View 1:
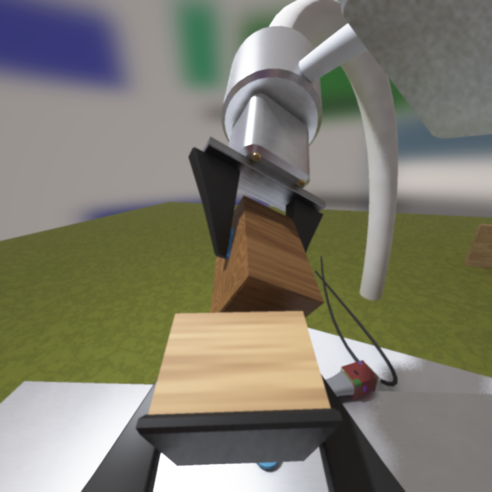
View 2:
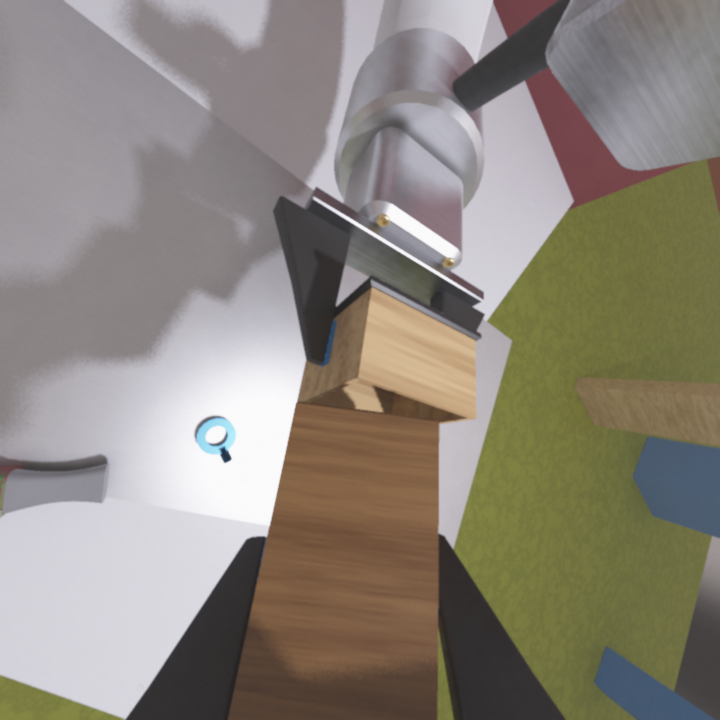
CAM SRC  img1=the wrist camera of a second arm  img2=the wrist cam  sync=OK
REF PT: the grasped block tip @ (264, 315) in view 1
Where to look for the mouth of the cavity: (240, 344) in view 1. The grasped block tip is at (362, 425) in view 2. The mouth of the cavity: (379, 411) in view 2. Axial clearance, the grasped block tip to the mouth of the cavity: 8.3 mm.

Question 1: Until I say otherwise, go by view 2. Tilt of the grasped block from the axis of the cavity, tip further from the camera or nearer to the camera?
further
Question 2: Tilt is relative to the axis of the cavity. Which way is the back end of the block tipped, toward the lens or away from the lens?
Toward the lens
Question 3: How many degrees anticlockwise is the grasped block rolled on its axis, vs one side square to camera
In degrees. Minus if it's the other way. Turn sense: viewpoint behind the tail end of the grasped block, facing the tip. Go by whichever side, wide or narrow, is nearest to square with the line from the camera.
-3
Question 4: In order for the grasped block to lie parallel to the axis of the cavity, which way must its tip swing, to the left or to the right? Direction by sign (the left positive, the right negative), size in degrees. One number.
-1
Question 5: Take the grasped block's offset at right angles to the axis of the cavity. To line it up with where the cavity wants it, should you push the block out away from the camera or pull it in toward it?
Push out
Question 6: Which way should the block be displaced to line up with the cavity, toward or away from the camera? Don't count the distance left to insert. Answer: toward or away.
away
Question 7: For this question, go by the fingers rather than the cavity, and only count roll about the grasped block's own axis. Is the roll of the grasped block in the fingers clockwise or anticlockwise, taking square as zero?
clockwise
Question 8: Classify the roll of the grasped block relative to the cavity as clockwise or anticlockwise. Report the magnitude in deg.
28° anticlockwise
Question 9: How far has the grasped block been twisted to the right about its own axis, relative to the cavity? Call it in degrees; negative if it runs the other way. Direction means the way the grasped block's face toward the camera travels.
-28
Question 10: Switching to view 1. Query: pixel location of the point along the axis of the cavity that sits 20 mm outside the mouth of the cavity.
(239, 304)
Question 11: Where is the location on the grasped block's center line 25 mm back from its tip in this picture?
(259, 272)
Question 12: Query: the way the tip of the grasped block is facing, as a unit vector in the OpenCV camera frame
[0.04, 0.64, -0.77]
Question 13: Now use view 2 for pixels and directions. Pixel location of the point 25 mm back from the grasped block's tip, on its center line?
(351, 519)
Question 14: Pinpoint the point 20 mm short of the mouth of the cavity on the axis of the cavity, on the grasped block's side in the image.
(371, 472)
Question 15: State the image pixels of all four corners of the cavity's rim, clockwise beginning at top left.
(301, 405), (360, 380), (468, 418), (390, 430)
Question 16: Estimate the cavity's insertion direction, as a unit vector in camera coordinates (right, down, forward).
[0.14, -0.91, 0.40]
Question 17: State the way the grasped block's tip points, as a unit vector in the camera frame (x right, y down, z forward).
[0.12, -0.90, 0.43]
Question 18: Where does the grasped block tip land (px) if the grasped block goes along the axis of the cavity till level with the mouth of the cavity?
(366, 399)
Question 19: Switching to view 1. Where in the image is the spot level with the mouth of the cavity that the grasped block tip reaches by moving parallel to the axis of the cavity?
(266, 333)
